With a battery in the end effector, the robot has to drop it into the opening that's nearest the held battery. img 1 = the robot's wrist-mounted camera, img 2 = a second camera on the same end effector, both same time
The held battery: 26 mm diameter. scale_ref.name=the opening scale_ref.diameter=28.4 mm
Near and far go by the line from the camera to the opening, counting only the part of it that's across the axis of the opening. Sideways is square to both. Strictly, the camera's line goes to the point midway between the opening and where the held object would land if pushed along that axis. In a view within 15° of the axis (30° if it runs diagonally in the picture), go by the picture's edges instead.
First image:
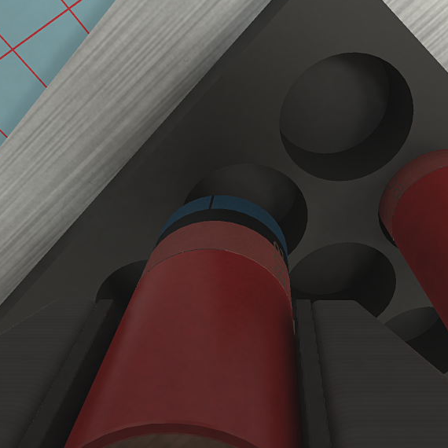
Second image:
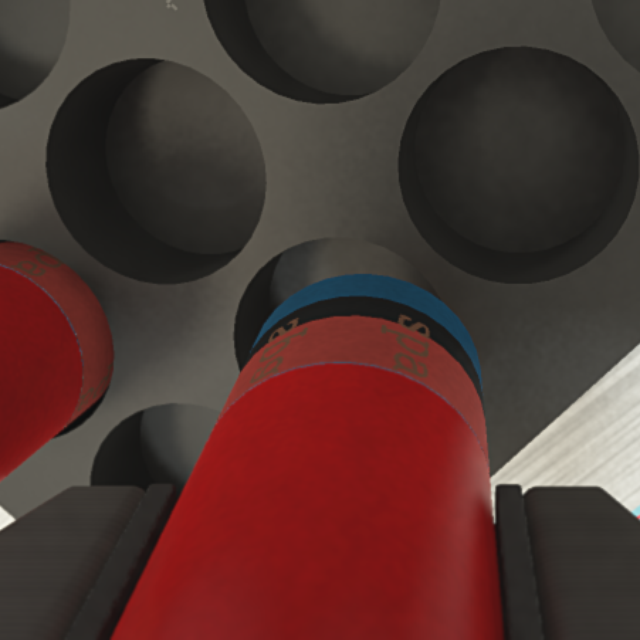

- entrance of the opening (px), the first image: (245, 220)
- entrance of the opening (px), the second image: (342, 346)
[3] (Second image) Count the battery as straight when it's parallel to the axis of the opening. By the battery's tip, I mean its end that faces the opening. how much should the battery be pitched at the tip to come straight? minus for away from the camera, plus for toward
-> -2°
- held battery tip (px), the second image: (365, 379)
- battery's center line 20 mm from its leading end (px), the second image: (345, 491)
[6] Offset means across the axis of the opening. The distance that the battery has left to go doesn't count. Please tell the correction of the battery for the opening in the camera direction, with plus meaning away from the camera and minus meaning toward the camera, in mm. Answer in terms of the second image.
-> +2.9 mm
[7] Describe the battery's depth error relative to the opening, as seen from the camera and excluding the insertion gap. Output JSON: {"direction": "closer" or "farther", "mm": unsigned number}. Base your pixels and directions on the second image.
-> {"direction": "closer", "mm": 2.9}
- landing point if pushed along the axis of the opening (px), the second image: (382, 343)
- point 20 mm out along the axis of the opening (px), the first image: (251, 280)
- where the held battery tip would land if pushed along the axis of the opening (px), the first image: (221, 224)
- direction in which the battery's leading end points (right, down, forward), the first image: [0.00, -0.31, 0.95]
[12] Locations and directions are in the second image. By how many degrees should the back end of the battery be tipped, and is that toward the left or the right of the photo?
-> 8°, toward the left.
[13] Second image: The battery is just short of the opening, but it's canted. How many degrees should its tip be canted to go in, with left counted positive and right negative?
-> -8°
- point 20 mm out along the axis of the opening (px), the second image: (298, 418)
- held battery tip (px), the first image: (222, 253)
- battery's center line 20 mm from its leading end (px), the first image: (211, 320)
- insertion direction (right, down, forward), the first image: [-0.10, -0.40, 0.91]
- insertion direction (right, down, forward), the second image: [0.10, -0.21, 0.97]
